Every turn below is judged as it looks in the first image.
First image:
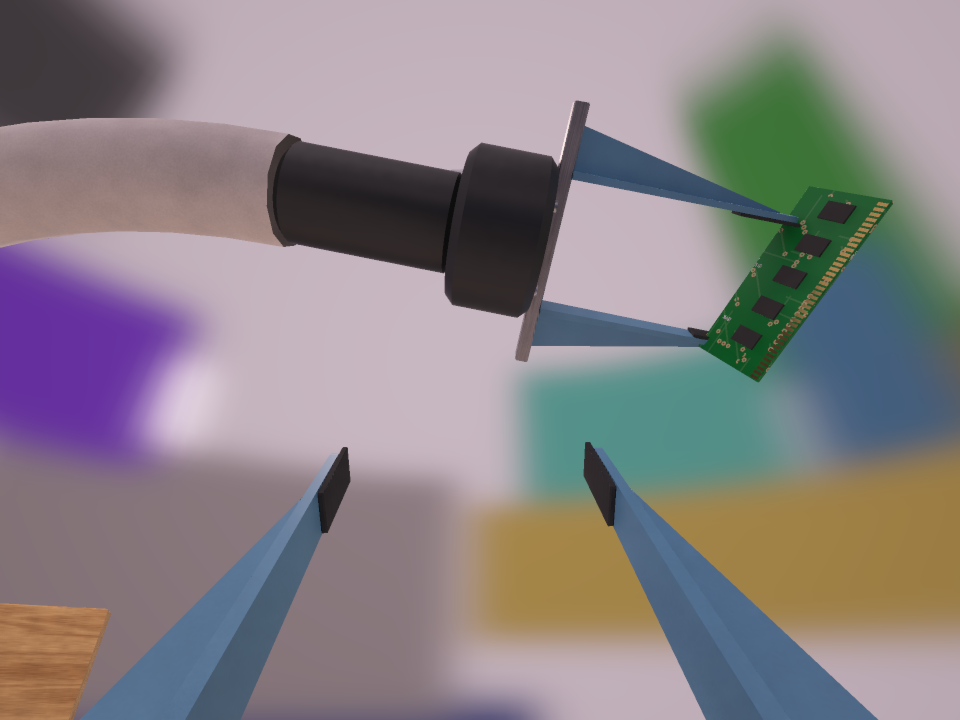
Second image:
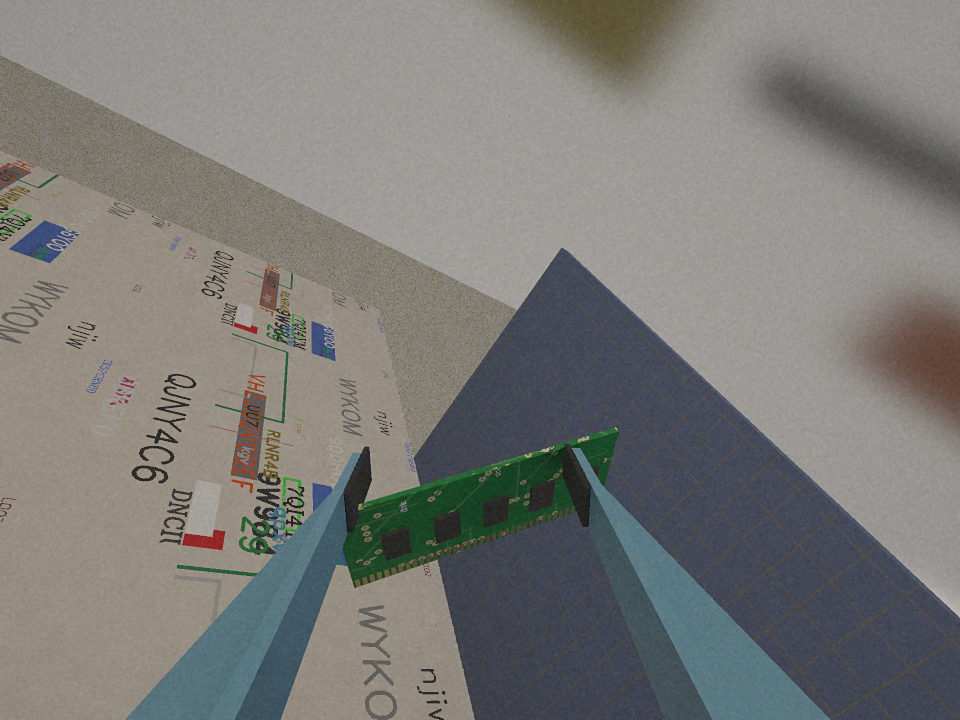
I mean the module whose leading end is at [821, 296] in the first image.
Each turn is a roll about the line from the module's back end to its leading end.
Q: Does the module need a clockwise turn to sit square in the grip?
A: No
